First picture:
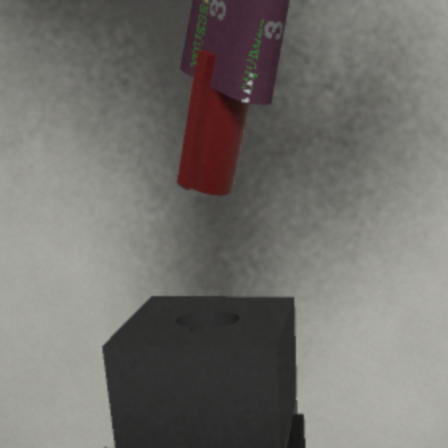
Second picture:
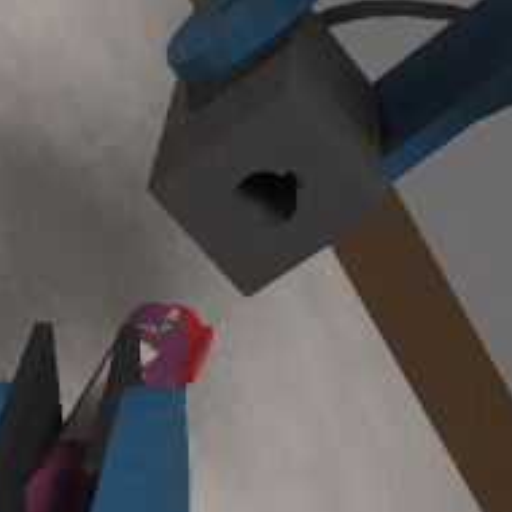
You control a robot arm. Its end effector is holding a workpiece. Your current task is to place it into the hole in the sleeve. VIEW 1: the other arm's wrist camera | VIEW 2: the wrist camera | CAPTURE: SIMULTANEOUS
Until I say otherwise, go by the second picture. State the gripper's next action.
Tilt the workpiece's tail end 5° to the right and 18° away from the viewer, pivoting on its tip. Twist it 38° anticlockwise, as seen from its tail end. Shift the workpiece 6.9 mm to the right and 9.6 mm toward the viewer. Then slide it straight in.

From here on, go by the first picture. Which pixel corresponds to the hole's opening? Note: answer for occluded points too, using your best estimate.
(208, 319)

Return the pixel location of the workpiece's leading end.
(207, 185)

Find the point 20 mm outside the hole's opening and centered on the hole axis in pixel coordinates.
(193, 111)

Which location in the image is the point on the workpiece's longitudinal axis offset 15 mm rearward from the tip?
(233, 43)

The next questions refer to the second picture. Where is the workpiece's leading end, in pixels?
(175, 331)

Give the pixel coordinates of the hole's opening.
(265, 200)

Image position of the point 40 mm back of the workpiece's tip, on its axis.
(82, 488)

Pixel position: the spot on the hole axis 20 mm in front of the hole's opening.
(254, 306)

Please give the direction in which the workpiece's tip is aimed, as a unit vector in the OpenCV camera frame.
[0.05, -0.26, 0.96]

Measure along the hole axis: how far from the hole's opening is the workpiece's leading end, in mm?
11.8 mm

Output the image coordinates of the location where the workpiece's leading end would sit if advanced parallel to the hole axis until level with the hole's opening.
(187, 269)

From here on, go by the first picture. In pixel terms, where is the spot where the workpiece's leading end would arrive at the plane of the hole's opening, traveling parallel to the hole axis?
(214, 290)

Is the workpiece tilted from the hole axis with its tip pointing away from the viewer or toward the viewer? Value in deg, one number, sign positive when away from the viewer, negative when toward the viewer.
12

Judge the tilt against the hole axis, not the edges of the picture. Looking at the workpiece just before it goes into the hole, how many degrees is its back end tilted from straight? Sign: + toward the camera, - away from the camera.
+12°
